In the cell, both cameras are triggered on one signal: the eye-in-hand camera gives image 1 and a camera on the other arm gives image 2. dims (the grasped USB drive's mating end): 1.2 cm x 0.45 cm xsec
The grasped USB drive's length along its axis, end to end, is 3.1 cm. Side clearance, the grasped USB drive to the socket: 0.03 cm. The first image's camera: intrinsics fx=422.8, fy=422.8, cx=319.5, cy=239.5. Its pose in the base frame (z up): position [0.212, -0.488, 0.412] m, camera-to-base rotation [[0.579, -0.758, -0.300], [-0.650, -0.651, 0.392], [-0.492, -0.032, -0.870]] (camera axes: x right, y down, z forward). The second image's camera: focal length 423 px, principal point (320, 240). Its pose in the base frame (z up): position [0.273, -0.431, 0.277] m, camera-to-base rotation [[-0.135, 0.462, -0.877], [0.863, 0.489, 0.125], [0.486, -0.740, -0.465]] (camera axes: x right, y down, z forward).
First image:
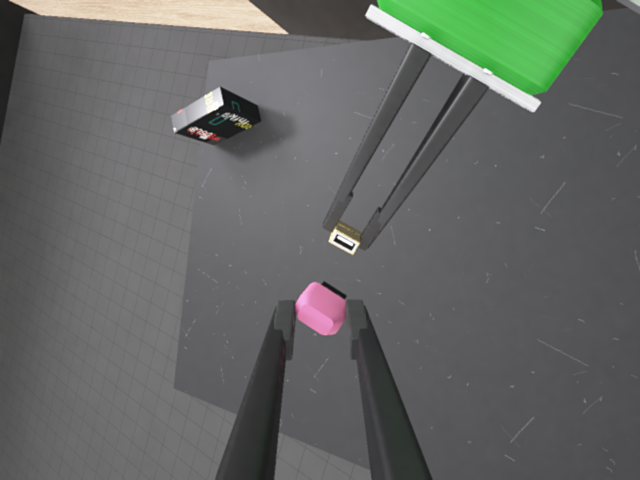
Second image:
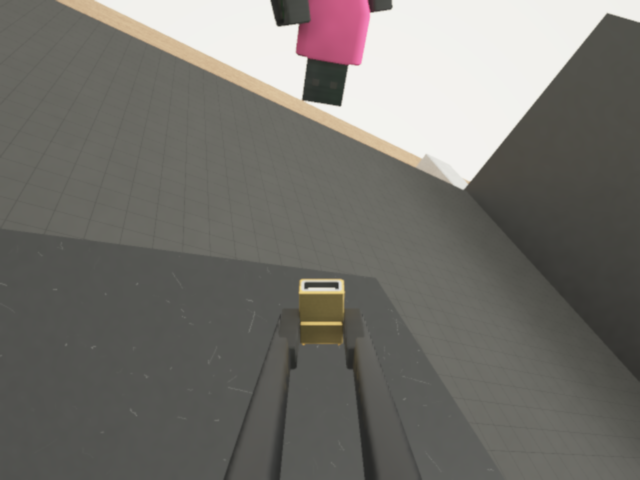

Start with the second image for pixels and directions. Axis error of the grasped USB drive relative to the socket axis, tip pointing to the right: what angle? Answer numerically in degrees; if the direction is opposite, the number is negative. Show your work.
Tip at (321, 102)
20 mm back along its center line: (332, 29)
If it were straight, that would be at (321, 28)
The difference has a component of 11.2 px to the right
At about 3.6 px/mm, that's 11.2 / 3.6 = 3.1 mm
Its tail end leans asin(3.1 / 20) = 9° that way, so its tip points to the left
So: -9

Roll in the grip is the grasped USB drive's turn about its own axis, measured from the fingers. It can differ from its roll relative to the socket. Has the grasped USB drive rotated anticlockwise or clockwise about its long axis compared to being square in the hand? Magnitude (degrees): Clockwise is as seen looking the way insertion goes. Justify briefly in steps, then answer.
Across its tip, its midline runs from (301, 99) to (341, 106)
Square in the fingers, that would run from (303, 101) to (338, 103)
So it's rolled about 30° clockwise
So: 30° clockwise

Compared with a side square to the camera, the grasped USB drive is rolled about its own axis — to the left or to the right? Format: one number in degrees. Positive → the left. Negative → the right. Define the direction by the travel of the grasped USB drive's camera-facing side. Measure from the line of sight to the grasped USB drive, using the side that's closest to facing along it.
-1

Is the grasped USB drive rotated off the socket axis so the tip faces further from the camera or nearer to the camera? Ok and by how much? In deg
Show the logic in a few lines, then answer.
If it were straight, the grasped USB drive would be seen about 80° from end-on
It's seen about 80° from end-on
Its tail end leans 80 - 80 = 0°
So: 0°

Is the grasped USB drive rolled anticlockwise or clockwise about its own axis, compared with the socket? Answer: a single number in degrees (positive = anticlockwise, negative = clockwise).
-1

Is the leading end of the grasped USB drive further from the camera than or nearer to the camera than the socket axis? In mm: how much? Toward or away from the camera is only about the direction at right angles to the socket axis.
3.2 mm further

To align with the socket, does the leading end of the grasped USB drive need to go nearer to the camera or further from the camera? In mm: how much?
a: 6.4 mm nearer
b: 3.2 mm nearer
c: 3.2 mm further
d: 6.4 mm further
b
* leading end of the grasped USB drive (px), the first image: (333, 292)
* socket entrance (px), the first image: (344, 242)
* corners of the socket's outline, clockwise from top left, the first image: (336, 233), (356, 244), (351, 251), (332, 241)
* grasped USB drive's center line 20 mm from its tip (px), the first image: (322, 308)
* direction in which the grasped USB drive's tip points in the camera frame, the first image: [0.25, -0.22, 0.95]
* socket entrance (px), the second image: (321, 285)
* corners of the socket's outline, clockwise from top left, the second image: (304, 281), (338, 281), (339, 289), (303, 289)
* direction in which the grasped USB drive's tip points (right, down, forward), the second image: [-0.16, 0.87, 0.46]
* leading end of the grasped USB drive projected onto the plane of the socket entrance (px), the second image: (321, 280)
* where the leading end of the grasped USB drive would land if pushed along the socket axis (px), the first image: (341, 247)

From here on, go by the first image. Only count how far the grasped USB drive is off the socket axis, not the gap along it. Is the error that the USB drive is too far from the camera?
Yes

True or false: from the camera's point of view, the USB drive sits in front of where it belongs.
False
